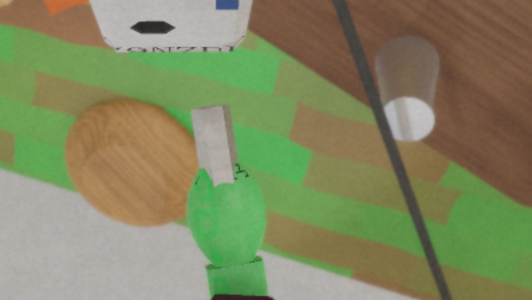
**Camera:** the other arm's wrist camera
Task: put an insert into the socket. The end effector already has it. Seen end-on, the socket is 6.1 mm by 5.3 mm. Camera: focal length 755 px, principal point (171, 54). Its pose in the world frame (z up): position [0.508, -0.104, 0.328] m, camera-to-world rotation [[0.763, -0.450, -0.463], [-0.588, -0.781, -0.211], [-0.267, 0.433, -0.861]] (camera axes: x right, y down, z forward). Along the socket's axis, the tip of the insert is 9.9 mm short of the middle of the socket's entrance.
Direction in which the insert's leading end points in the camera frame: [-0.15, -0.99, 0.03]
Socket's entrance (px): (152, 27)

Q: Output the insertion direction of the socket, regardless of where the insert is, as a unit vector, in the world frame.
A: [0.30, 0.69, -0.66]
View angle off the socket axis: 71°

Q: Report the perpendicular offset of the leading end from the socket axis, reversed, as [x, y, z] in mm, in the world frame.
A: [-2.5, 7.6, 6.7]
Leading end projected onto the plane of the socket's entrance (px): (209, 42)
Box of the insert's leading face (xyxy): [191, 103, 228, 109]

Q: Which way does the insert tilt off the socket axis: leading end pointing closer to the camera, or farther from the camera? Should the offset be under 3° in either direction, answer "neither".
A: Closer

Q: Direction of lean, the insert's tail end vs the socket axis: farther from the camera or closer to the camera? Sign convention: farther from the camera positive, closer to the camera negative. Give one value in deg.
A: 15

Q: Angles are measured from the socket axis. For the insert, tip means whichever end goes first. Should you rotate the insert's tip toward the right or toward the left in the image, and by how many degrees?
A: Toward the right, 8°

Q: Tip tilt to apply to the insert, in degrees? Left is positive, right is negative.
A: -8°

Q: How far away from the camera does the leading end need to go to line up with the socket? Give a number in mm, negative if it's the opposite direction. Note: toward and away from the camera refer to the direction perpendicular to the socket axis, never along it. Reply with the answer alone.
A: -6.6

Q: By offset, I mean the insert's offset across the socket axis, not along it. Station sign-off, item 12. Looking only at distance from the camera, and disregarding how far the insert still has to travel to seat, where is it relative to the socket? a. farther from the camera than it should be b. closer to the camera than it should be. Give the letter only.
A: a

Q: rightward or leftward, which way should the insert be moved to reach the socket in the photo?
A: leftward

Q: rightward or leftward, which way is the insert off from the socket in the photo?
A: rightward
